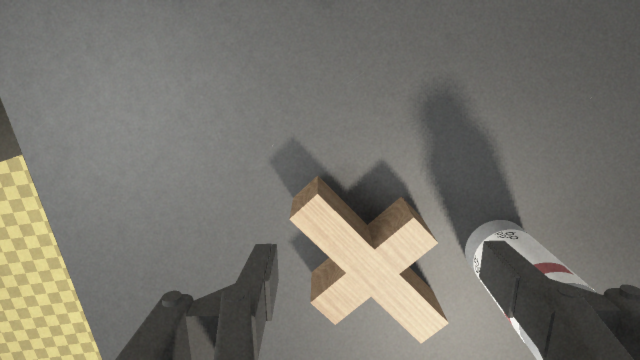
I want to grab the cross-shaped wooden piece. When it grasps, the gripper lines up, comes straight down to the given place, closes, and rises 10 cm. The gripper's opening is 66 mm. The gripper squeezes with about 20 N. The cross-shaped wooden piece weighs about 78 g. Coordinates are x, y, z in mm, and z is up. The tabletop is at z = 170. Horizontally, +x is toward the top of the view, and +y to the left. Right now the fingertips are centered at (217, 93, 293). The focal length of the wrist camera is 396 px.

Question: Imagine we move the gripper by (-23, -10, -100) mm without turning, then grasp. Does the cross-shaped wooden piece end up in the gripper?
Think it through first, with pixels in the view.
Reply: Open fingertips: (313, 211) and (426, 210)
Their height above the table: 23 mm
Way in: a finger hits the cross-shaped wooden piece at (312, 229).
Answer: No.
